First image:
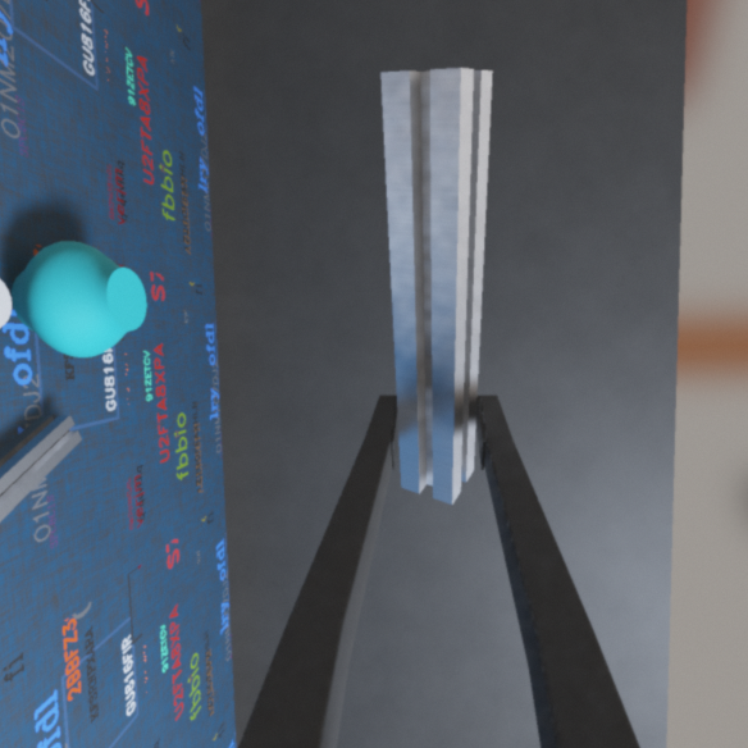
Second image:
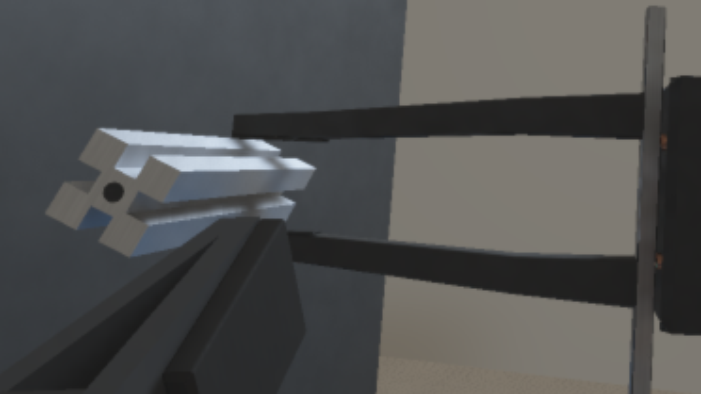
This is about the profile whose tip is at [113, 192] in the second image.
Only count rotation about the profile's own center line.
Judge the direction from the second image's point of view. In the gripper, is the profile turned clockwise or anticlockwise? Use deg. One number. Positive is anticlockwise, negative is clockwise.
-24.8

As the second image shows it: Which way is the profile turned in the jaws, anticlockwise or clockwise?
clockwise

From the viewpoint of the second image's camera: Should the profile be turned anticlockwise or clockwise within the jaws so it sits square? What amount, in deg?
anticlockwise, 24.8 degrees

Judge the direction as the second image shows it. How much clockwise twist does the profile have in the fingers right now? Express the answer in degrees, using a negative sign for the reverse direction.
24.8
